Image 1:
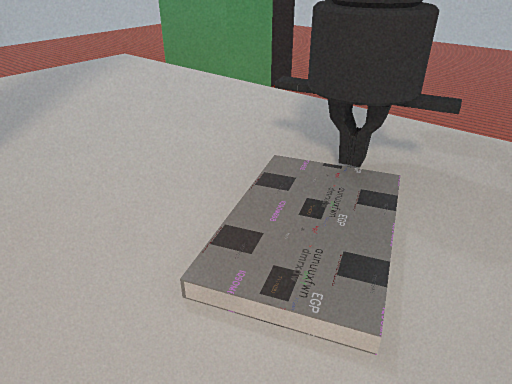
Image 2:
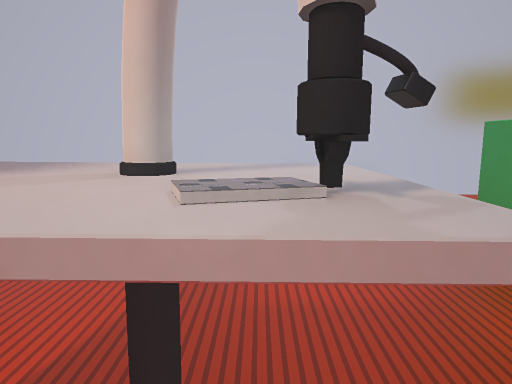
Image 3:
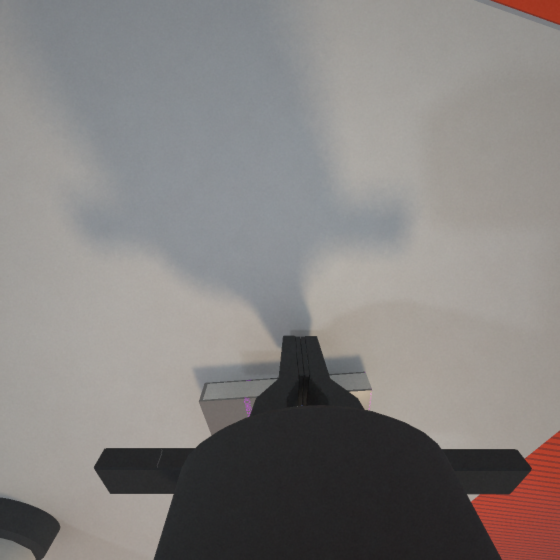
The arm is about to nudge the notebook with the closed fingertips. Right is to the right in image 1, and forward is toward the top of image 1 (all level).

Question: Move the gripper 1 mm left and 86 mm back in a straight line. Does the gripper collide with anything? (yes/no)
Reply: yes
